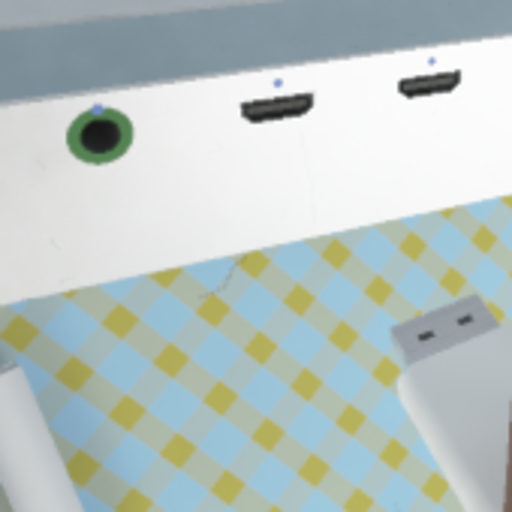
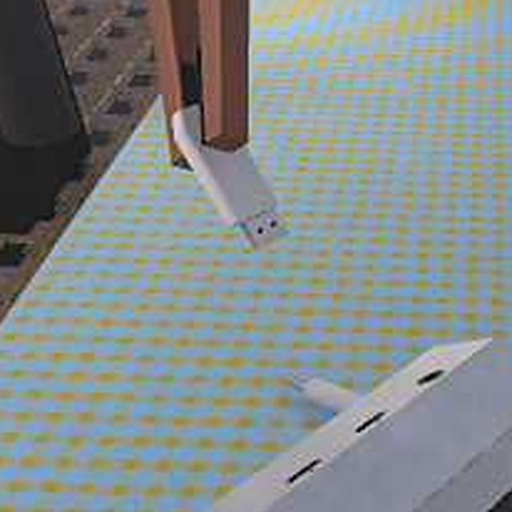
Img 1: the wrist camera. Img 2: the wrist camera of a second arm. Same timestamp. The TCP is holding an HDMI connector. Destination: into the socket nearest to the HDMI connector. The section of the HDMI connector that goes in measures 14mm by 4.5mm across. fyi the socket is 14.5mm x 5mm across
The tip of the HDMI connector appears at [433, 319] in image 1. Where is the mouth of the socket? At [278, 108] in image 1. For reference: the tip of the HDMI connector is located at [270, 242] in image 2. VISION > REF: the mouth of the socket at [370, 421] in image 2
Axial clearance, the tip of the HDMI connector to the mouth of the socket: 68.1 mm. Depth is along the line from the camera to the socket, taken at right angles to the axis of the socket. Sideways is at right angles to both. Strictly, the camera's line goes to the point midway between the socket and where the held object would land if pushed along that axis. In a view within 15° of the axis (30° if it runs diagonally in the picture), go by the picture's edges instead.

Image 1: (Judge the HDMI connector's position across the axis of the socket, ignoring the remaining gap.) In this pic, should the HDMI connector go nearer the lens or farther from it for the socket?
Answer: Nearer
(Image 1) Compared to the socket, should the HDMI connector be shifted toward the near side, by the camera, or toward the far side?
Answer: Toward the near side, 3.3 mm.
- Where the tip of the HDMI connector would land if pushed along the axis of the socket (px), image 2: [364, 421]
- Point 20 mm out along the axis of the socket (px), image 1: [316, 153]
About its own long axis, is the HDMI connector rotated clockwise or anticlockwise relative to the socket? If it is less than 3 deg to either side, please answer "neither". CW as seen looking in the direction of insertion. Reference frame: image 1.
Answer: Anticlockwise
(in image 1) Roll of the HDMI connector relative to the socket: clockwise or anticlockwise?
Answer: Anticlockwise
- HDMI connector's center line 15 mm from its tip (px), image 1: [480, 389]
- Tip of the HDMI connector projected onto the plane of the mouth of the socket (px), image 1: [278, 127]
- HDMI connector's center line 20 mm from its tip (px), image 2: [236, 185]
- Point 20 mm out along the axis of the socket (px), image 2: [344, 371]
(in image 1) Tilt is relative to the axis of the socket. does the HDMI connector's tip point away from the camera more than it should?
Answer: no
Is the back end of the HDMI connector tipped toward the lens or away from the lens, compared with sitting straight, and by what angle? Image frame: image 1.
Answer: Away from the lens, 6.1°
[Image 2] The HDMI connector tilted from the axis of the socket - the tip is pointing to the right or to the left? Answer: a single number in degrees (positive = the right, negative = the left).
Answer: 3.7
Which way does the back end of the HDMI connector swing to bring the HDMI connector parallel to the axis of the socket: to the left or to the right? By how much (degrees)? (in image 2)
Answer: 3.7 deg right
